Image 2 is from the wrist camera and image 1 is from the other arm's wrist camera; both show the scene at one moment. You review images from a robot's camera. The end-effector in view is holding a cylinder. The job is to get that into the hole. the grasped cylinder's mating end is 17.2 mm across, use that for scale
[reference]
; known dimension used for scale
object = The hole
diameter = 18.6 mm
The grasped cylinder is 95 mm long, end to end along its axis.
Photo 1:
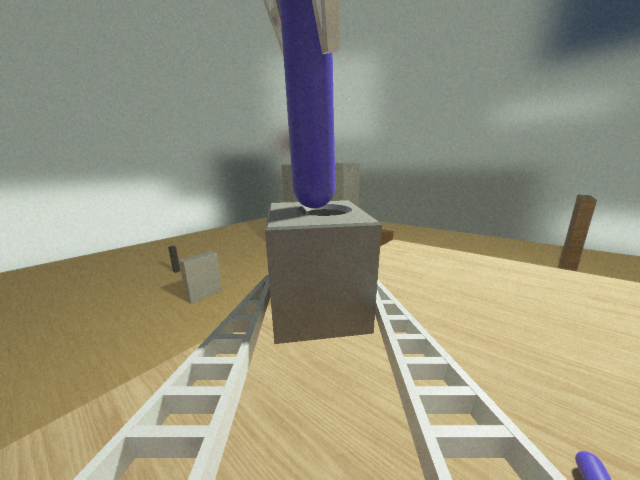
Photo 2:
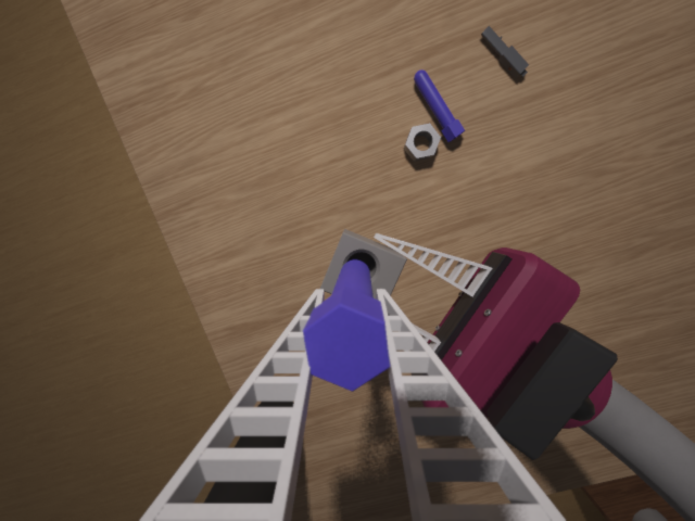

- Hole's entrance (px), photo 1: (324, 209)
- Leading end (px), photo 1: (314, 207)
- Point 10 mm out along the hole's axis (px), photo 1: (324, 184)
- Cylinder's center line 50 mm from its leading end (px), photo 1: (308, 67)
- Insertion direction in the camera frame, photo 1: [0.01, 0.94, 0.33]
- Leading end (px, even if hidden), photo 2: (355, 271)
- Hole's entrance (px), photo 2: (361, 267)
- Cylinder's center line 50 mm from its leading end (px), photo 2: (352, 297)
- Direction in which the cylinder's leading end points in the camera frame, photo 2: [0.05, -0.17, 0.98]
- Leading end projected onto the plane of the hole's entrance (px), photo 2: (355, 271)
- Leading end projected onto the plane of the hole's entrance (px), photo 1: (314, 208)
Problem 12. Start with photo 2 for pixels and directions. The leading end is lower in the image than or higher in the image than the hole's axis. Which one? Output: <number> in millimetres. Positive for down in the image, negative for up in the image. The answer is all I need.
2.3
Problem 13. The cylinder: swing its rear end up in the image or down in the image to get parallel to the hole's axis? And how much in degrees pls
Up, 1°
